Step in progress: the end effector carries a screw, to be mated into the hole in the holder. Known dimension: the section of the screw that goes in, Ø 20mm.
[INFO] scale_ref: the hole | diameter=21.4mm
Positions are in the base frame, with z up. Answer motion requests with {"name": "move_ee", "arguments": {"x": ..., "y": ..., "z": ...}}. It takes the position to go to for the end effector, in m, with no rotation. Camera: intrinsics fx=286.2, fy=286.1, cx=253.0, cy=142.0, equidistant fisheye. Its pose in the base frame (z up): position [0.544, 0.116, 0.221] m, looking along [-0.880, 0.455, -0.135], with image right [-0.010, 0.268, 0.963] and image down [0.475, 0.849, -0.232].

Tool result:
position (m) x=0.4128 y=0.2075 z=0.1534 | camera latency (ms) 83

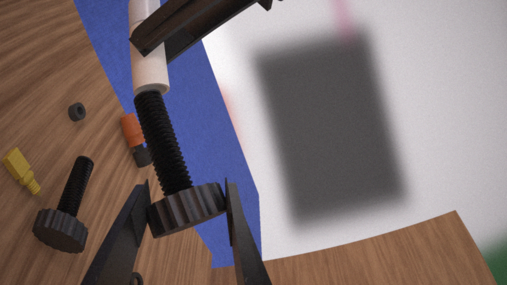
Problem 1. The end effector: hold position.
{"name": "move_ee", "arguments": {"x": 0.4128, "y": 0.2075, "z": 0.1534}}
